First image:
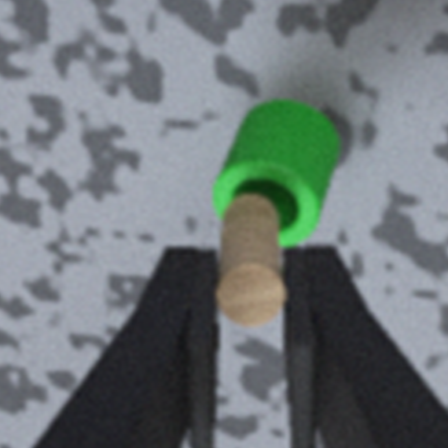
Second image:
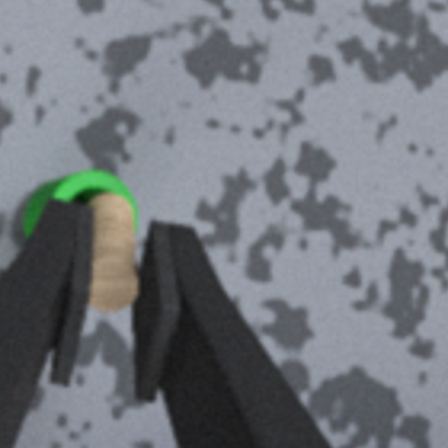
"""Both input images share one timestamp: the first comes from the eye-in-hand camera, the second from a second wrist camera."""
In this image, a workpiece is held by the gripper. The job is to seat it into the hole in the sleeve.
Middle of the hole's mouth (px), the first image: (265, 207)
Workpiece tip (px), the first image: (249, 221)
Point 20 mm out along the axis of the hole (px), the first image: (229, 304)
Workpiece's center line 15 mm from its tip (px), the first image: (250, 255)
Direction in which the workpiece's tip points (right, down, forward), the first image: [0.00, -0.33, 0.94]
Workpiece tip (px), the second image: (109, 216)
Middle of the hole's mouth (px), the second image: (94, 217)
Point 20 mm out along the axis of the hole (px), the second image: (137, 211)
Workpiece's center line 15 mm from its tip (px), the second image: (109, 248)
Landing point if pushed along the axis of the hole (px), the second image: (102, 217)
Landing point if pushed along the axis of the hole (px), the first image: (255, 207)
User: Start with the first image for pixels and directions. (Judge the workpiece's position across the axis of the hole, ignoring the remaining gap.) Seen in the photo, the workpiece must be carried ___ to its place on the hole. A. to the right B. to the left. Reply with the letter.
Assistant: A
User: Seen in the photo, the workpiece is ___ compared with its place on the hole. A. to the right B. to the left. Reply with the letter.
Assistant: B
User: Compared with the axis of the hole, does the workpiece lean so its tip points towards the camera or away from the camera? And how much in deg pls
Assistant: 28° away
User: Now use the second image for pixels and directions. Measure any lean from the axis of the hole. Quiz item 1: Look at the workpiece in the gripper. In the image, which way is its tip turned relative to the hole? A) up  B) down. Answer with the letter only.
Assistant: A
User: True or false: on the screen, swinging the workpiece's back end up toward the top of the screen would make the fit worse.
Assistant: False
